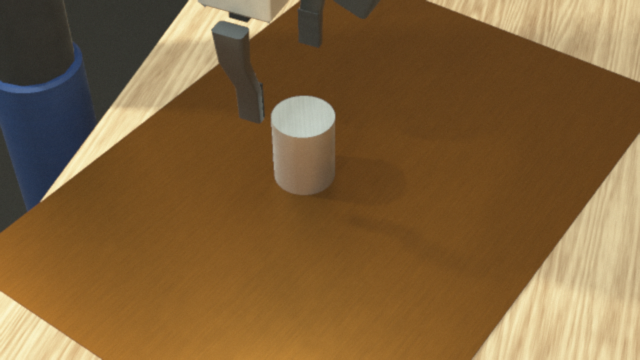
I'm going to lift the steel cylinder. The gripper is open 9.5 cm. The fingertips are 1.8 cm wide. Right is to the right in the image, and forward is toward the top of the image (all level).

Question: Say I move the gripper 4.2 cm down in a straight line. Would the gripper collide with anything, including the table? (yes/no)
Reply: no
